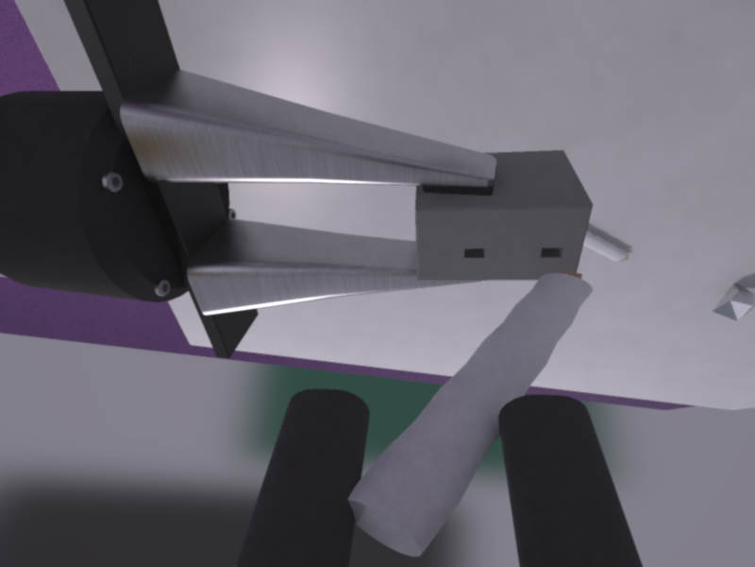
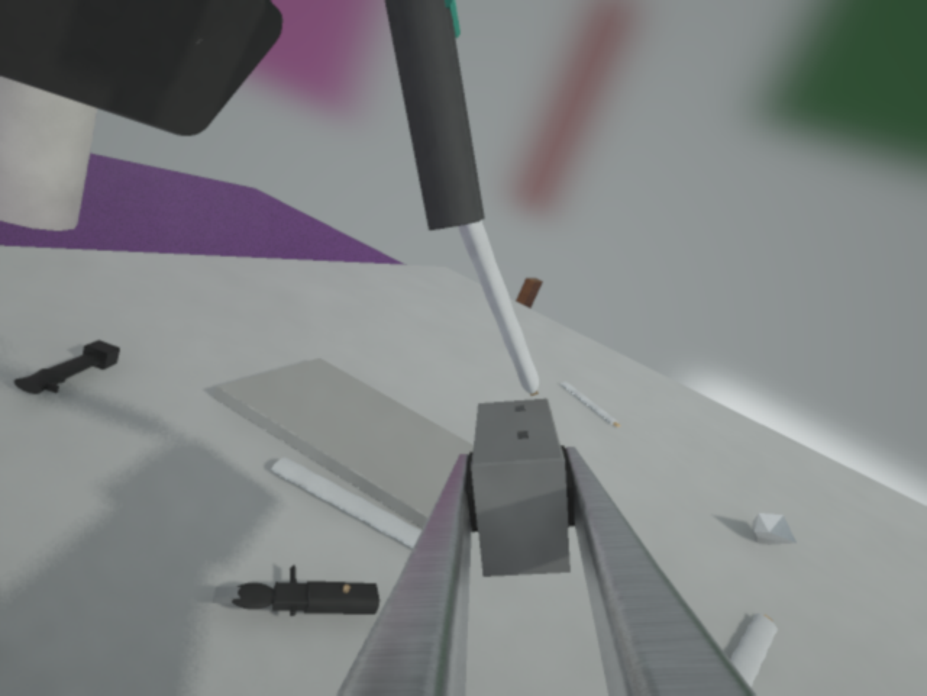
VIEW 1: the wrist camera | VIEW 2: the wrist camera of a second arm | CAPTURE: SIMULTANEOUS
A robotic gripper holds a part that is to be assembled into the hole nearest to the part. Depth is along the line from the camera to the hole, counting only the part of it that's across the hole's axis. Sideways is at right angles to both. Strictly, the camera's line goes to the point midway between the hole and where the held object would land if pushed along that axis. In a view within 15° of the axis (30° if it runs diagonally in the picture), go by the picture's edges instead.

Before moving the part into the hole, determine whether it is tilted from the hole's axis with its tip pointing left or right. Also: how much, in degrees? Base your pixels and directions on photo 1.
Right, 21 degrees
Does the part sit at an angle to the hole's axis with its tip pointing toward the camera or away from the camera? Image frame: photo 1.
Away
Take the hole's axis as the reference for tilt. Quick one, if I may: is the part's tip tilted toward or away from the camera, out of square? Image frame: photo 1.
Away
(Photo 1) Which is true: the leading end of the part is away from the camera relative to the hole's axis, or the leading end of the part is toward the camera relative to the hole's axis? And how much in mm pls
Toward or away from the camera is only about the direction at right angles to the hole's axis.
Away, 6 mm
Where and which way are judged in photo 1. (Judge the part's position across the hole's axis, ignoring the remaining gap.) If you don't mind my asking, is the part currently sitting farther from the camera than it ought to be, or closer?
farther
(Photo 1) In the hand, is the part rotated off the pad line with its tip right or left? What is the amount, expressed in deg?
Right, 29 degrees
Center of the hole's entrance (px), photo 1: [551, 252]
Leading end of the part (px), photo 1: [571, 276]
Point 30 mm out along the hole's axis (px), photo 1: [583, 345]
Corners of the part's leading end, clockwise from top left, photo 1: [562, 270], [582, 273], [581, 283], [560, 279]
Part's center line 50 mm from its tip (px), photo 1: [485, 389]
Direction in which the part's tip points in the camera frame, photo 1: [0.58, -0.36, 0.73]
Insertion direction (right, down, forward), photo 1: [0.09, -0.63, 0.77]
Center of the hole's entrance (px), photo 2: [519, 408]
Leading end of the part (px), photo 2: [533, 389]
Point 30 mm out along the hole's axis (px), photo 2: [511, 305]
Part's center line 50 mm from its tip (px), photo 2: [481, 254]
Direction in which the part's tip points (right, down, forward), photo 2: [0.31, 0.67, 0.67]
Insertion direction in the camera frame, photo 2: [0.09, 0.96, 0.25]
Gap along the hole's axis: 4 mm
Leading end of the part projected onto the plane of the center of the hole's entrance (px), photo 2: [534, 401]
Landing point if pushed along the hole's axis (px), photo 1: [568, 267]
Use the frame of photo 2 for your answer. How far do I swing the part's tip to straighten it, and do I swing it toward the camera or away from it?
30°, toward the camera
